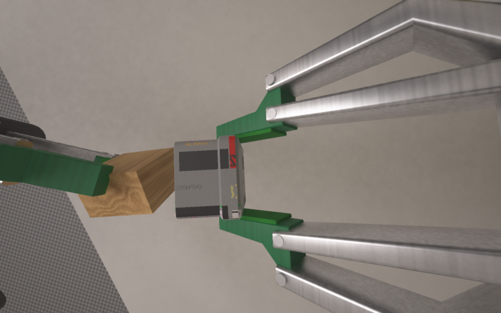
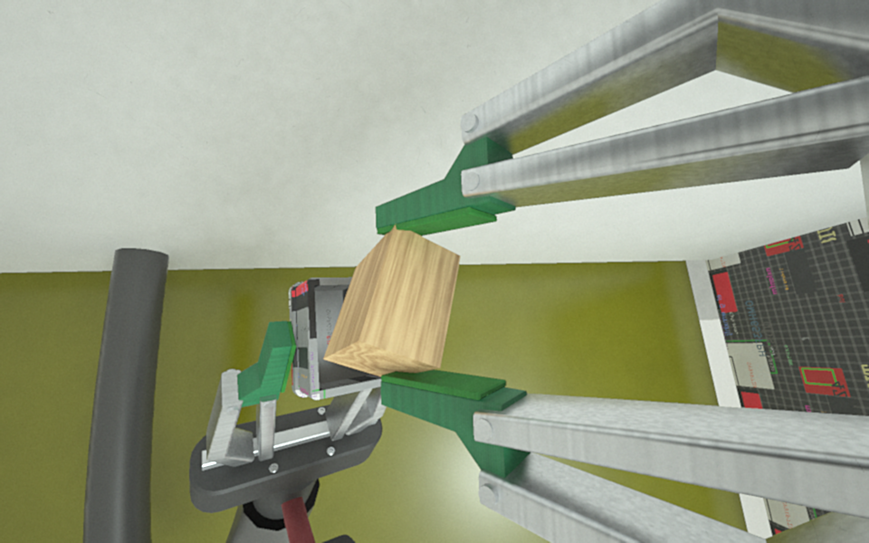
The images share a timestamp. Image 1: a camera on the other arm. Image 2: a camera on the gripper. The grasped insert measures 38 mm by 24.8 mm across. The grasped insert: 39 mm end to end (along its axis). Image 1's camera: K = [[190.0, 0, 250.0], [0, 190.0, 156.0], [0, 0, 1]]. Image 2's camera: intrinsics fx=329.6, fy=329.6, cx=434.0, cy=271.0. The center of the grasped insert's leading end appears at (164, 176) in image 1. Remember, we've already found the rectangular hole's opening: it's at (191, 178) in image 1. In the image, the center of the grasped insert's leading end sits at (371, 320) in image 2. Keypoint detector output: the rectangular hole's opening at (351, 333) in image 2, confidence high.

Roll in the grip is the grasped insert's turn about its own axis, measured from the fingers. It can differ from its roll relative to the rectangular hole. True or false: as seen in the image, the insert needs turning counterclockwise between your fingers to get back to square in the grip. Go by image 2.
True
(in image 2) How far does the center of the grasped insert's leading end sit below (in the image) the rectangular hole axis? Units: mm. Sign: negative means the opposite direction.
-4.2
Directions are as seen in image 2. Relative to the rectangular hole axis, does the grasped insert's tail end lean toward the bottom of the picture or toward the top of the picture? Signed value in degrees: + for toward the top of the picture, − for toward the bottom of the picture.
9
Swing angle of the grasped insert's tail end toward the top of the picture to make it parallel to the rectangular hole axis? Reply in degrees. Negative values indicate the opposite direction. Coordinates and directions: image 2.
-9
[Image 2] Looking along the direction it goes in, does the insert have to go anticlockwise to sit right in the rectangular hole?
Yes
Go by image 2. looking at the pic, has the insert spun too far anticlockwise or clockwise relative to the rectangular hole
clockwise
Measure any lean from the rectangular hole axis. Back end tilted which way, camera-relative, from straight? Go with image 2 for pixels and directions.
Toward the camera.
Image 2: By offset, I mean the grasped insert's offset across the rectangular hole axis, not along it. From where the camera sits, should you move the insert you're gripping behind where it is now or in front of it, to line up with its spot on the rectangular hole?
In front
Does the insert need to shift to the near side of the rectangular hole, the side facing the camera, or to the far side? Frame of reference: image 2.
near
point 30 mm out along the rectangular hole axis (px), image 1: (139, 181)
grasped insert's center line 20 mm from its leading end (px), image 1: (135, 179)
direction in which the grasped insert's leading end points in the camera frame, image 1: [0.98, -0.11, -0.16]
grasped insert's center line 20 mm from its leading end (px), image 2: (391, 308)
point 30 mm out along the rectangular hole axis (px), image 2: (381, 330)
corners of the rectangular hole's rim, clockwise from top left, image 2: (314, 285), (378, 284), (385, 377), (319, 391)
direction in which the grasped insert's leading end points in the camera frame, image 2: [-0.50, 0.33, 0.80]
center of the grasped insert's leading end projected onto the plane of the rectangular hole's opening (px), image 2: (354, 322)
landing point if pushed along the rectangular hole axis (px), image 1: (193, 174)
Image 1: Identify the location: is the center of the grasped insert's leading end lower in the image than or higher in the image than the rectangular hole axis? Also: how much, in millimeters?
1.8 mm higher
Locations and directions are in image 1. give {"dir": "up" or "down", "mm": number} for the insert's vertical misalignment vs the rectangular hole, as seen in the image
{"dir": "up", "mm": 1.8}
